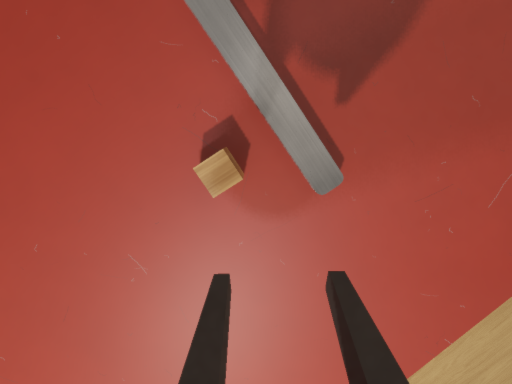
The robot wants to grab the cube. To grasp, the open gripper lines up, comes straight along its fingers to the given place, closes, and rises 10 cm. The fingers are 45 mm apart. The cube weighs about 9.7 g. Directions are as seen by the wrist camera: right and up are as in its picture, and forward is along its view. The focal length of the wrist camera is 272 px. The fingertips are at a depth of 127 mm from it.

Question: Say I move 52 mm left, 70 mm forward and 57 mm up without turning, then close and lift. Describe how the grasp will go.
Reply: A finger hits the cube on the way in.

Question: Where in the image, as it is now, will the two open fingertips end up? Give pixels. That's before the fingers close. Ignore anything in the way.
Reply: (167, 170) and (229, 169)

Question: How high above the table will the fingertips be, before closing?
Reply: 18 mm

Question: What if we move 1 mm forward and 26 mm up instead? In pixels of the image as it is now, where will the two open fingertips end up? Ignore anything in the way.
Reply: (230, 224) and (326, 222)

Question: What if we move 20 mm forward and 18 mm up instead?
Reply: (233, 236) and (316, 234)

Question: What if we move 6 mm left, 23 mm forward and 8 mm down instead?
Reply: (224, 281) and (305, 279)

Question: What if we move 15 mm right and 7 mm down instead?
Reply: (263, 296) and (359, 294)
